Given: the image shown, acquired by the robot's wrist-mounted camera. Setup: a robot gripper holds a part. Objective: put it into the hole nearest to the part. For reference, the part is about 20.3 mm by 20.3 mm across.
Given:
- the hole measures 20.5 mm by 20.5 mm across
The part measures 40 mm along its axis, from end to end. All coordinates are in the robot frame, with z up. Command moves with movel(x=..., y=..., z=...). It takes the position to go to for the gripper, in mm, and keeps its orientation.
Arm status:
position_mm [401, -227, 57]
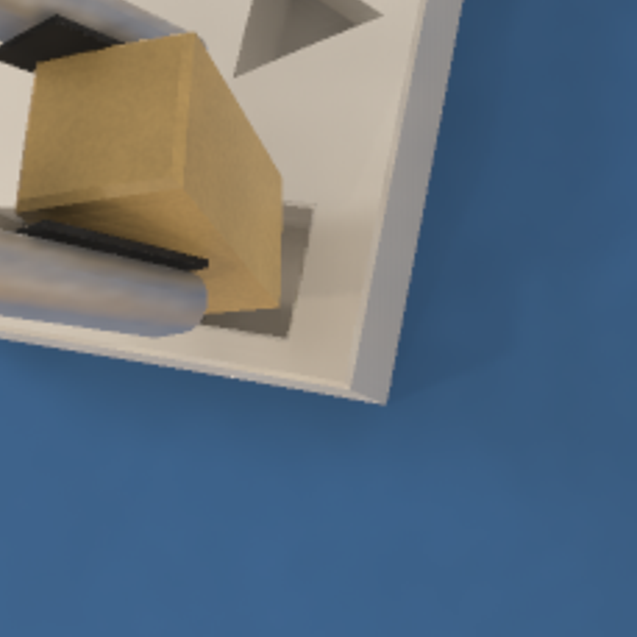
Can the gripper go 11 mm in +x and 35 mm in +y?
movel(x=412, y=-192, z=57)
